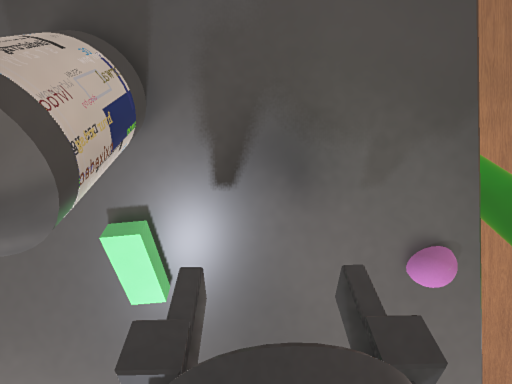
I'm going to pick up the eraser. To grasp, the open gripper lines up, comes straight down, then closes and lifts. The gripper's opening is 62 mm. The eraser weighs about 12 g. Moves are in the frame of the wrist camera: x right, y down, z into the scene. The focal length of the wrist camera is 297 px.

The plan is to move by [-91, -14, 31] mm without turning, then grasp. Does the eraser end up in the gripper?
Yes

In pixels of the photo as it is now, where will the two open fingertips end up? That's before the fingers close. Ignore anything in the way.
[55, 242] and [165, 241]

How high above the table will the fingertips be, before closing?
6 mm

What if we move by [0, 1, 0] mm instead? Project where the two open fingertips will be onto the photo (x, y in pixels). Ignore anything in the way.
[206, 284] and [338, 282]

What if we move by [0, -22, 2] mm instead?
[206, 236] and [336, 234]

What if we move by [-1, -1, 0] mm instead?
[203, 281] and [336, 280]
